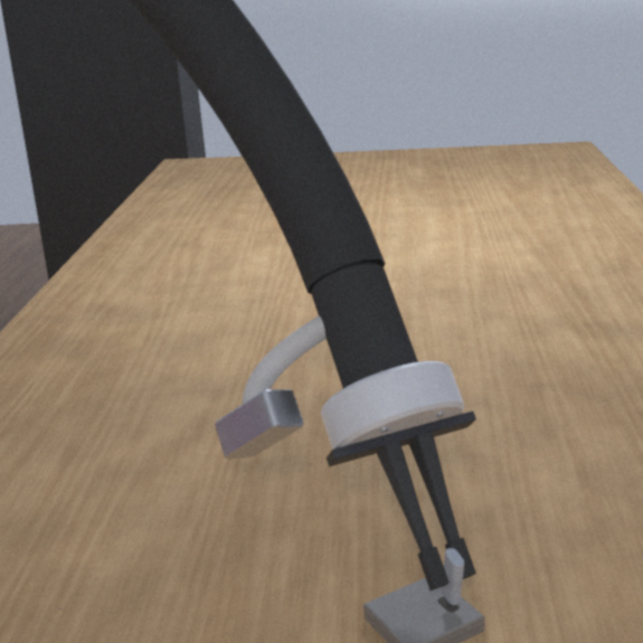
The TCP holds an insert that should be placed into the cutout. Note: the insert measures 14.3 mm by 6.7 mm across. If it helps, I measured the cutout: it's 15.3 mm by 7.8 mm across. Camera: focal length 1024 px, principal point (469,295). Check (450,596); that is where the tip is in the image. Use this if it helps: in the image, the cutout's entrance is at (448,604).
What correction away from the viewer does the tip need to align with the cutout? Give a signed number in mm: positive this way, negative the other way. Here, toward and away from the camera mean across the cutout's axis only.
0.8
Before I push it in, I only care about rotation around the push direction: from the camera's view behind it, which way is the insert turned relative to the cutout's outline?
Clockwise
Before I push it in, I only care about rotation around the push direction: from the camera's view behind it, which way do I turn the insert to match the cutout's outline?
Counterclockwise
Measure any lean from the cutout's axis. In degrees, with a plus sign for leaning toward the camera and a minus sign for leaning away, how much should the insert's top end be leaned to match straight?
-8°
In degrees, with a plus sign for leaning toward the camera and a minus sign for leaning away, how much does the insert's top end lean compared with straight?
+8°
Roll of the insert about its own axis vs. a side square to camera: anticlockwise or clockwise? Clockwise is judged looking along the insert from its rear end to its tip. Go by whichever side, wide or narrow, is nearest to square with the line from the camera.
Anticlockwise
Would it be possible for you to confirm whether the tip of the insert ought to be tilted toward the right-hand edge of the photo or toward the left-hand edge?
It ought to be tilted toward the right-hand edge.
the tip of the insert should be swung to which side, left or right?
right
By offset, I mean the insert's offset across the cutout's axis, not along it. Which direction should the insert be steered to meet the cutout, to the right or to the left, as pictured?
It should be steered to the left.
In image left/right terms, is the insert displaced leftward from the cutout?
No
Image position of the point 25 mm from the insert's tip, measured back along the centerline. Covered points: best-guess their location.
(454,561)
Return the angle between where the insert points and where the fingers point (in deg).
52°
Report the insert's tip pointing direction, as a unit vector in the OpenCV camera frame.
[-0.08, 0.88, 0.46]
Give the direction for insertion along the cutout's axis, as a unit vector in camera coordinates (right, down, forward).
[0.03, 0.94, 0.33]
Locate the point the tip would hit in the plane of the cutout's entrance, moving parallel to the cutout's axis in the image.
(451,605)
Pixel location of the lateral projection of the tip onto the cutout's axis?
(448,595)
